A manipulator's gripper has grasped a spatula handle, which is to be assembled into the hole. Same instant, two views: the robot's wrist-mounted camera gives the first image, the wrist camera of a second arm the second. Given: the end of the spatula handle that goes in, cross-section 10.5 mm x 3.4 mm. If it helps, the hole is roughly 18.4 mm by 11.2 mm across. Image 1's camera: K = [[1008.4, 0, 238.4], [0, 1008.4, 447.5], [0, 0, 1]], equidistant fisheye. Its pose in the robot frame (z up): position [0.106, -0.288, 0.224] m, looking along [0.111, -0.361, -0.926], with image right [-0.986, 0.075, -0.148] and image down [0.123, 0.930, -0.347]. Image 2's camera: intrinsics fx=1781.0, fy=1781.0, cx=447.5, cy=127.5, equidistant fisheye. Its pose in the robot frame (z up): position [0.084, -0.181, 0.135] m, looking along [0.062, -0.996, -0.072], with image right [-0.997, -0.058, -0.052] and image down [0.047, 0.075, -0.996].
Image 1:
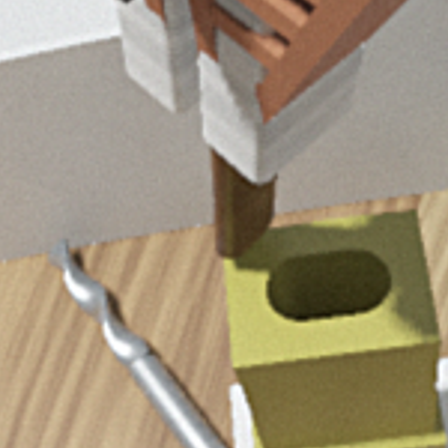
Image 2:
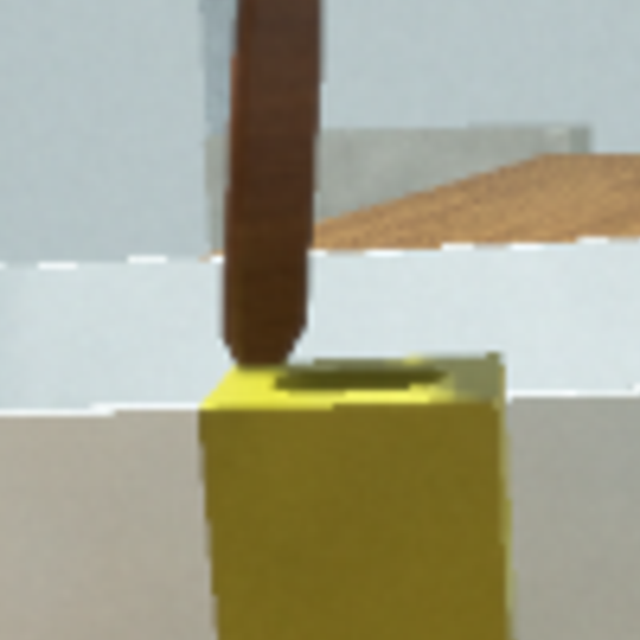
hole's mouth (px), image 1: (328, 284)
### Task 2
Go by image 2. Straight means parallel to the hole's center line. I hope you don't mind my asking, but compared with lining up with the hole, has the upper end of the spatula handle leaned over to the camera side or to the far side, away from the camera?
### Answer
Camera side
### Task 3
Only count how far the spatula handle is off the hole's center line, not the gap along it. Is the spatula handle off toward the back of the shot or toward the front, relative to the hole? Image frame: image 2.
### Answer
Toward the back
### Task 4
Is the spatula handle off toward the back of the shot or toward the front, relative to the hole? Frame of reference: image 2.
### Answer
Toward the back
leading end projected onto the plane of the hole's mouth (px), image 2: (262, 366)
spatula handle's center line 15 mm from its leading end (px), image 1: (245, 199)
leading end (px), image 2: (262, 362)
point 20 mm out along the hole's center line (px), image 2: (346, 188)
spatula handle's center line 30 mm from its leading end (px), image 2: (275, 94)
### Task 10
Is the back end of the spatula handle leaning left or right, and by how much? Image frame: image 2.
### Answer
Right, 6.4°
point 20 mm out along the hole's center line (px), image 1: (316, 207)
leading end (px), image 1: (244, 243)
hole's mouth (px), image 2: (357, 379)
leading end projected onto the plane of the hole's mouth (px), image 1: (245, 245)
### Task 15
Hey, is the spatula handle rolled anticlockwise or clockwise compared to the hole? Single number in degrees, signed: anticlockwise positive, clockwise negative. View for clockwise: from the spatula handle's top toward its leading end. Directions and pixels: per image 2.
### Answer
39.8
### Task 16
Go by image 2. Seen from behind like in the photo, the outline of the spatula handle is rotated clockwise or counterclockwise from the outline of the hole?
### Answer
counterclockwise
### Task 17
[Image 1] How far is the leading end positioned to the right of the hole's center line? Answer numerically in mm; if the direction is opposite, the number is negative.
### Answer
-10.7
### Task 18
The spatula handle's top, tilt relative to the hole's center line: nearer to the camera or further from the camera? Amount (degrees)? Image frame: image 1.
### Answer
nearer, 9.5°
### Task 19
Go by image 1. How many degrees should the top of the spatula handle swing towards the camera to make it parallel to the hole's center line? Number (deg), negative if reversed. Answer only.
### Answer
-9.5
